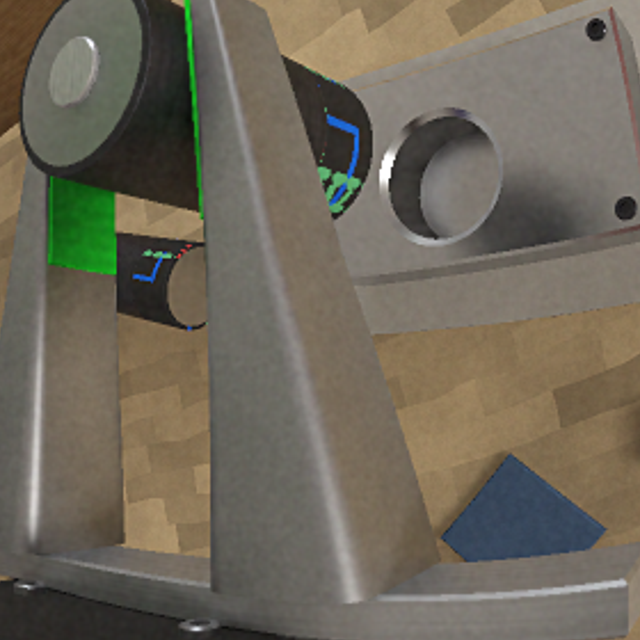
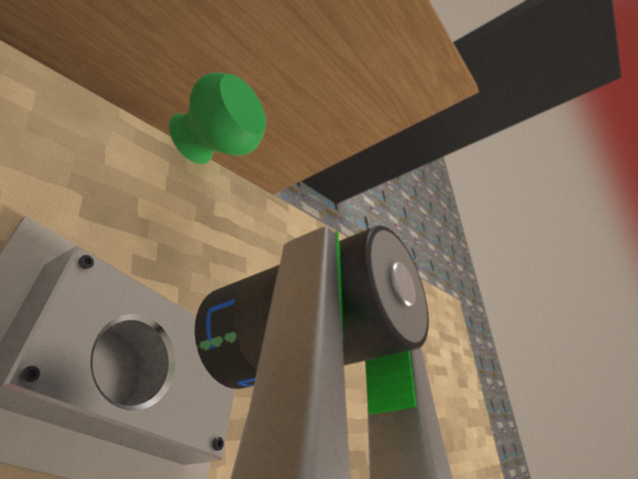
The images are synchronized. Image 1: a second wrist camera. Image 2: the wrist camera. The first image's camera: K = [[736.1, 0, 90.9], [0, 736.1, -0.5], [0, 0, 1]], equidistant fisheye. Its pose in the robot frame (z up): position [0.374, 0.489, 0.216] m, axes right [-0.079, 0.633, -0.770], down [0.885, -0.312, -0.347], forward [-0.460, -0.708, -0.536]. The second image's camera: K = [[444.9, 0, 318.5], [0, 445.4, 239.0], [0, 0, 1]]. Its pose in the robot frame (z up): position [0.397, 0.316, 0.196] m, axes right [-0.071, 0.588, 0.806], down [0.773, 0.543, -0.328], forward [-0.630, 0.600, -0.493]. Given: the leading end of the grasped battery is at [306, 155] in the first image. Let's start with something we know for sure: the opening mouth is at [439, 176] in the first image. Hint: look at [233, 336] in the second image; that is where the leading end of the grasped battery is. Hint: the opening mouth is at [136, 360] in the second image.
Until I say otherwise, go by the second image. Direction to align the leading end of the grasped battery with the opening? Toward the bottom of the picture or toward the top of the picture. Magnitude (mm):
Up, 2.4 mm
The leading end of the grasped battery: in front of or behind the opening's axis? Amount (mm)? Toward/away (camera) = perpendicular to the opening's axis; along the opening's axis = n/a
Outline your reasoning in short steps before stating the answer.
The second image: tip at [233, 336], opening at [136, 360]
The first image: tip at [306, 155], opening at [439, 176]
Let g be the gap along the axis, d the offset away from the second image's camera, and s the offset downward in the second image
s ≈ 2.4 mm
In the second image it looks 29.7 mm out along the axis: 0.57 g + 0.82 d - 0.01 s = 29.7
In the first image it looks 27.5 mm out along the axis: 0.46 g - 0.34 d - 0.82 s = 27.5
Solving: g = 60.0 mm, d = -5.5 mm
Final answer: In front, 5.5 mm
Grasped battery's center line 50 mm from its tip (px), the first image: [129, 92]
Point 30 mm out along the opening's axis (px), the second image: [185, 344]
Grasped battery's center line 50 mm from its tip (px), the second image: [364, 295]
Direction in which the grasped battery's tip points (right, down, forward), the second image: [-0.80, 0.33, 0.50]
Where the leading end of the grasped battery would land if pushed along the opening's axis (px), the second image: [125, 370]
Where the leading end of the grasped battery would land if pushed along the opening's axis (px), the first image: [429, 197]
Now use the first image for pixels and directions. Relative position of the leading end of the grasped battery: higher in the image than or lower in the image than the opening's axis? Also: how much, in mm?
Lower, 6.3 mm
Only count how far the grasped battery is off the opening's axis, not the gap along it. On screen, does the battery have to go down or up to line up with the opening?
Up
